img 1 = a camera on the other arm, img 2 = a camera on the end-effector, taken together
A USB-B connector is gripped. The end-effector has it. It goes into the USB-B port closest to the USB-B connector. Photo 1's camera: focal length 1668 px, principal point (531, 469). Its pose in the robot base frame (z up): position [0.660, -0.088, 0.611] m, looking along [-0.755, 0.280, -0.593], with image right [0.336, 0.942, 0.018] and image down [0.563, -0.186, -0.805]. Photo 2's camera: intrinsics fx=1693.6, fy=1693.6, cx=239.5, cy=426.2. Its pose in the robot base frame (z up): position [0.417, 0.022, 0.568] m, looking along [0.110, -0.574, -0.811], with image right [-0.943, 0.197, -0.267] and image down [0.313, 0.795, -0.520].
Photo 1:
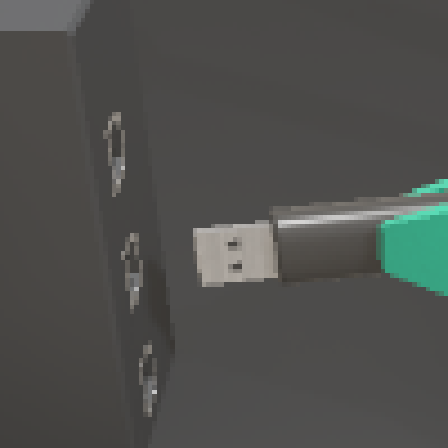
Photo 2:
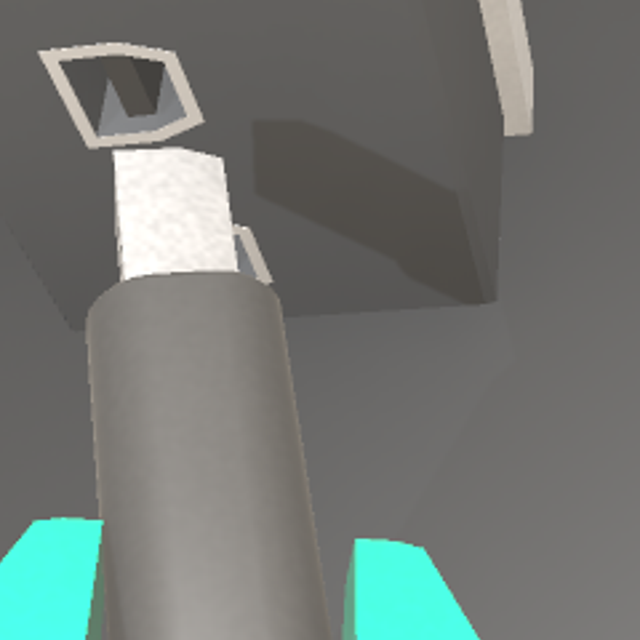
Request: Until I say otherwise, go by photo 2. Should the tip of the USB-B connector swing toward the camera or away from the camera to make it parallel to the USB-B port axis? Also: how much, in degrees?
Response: toward, 6°

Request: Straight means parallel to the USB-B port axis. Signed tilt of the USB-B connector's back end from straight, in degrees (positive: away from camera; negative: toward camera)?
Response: -6°

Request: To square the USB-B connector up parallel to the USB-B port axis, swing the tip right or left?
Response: right

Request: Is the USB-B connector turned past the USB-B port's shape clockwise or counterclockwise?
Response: clockwise

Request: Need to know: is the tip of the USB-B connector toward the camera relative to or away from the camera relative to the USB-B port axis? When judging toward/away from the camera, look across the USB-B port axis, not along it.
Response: toward

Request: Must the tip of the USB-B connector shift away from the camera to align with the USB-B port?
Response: yes

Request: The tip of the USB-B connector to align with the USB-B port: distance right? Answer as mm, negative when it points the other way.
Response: -4.0

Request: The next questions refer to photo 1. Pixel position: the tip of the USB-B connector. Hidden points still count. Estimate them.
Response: (195, 255)

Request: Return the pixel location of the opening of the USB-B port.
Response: (133, 268)

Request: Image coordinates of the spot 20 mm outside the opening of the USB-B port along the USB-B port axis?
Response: (265, 269)

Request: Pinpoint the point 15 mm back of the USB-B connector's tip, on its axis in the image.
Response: (292, 245)

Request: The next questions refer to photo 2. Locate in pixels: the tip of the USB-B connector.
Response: (168, 186)

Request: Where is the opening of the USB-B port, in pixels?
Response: (126, 94)

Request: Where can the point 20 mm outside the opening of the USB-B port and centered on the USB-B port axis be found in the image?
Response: (82, 323)

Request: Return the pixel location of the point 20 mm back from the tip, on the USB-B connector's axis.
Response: (194, 425)

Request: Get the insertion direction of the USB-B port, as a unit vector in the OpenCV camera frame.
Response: [0.11, -0.85, 0.51]

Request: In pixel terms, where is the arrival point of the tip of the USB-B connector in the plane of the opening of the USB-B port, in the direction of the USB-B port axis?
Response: (184, 89)

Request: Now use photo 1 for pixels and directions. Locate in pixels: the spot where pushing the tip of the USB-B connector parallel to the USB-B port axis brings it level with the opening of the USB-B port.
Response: (138, 255)
